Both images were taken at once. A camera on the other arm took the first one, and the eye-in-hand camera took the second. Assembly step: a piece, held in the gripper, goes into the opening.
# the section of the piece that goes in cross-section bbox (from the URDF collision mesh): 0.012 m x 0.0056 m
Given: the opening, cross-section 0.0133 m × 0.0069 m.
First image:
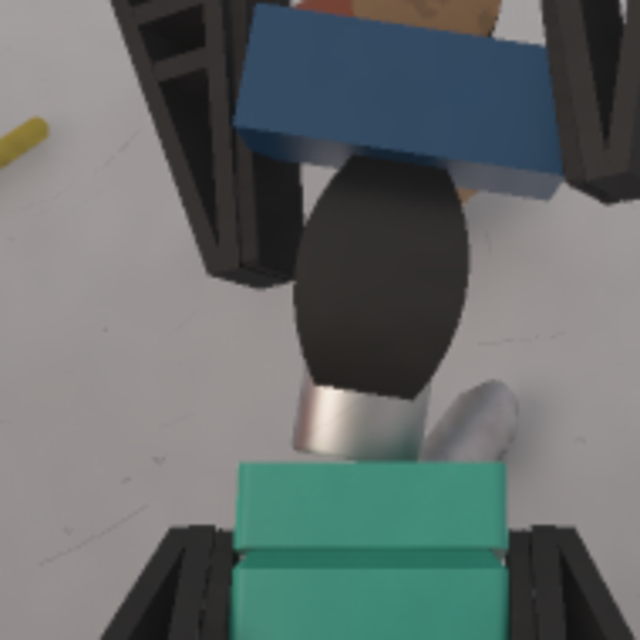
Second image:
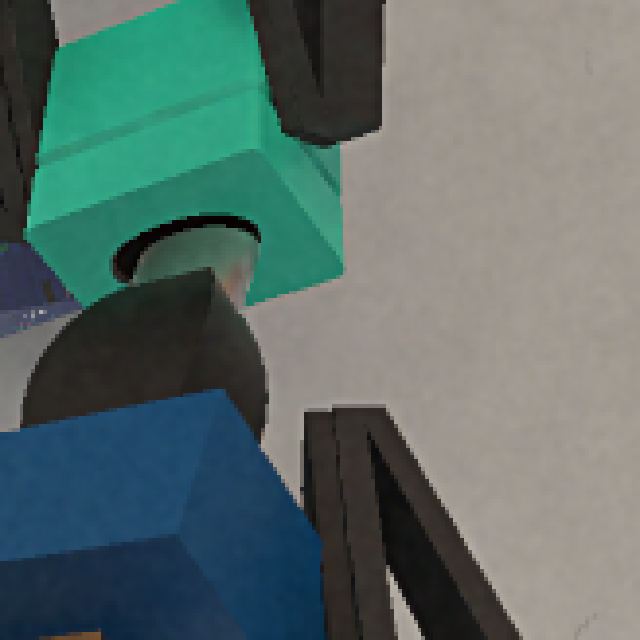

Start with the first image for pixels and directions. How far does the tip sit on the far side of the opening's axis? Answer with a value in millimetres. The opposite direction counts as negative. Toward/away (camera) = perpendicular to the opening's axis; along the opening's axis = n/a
-1

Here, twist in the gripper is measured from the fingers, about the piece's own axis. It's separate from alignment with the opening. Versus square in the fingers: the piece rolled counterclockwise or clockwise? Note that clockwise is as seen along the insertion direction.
Counterclockwise

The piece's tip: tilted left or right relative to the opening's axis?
Left

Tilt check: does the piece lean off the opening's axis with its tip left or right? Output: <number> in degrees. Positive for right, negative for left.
-8

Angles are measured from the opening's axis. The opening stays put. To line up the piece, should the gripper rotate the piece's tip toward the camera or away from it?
Rotate the tip 11° toward the camera.

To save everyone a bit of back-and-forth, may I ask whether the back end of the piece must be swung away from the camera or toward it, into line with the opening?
Away

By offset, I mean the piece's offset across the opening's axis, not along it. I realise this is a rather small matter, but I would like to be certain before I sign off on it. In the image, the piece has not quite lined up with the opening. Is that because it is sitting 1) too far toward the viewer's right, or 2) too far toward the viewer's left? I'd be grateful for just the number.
2

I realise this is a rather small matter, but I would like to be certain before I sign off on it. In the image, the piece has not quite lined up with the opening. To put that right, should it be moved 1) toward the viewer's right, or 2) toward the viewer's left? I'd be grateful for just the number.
1
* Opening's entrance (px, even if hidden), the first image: (375, 476)
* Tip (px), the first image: (354, 459)
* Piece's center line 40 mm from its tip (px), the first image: (420, 34)
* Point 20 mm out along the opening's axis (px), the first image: (379, 258)
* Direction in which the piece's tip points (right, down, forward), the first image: [-0.15, 0.95, -0.28]
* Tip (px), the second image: (199, 253)
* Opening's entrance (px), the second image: (184, 252)
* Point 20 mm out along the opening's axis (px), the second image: (172, 460)
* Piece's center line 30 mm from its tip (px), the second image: (91, 553)
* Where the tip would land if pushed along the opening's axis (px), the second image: (200, 241)
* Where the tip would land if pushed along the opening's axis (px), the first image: (354, 475)

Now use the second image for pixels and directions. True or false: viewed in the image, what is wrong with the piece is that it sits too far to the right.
True

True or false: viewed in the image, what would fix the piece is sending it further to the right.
False
